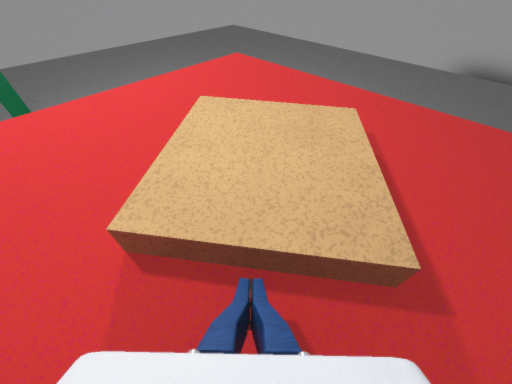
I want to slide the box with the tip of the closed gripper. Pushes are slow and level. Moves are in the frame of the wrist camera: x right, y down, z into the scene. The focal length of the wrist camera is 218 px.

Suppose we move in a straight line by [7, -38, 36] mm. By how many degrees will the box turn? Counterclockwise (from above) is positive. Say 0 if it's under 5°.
0

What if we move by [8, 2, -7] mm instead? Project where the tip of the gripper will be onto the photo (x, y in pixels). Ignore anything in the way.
[266, 304]

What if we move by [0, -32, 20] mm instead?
[251, 228]
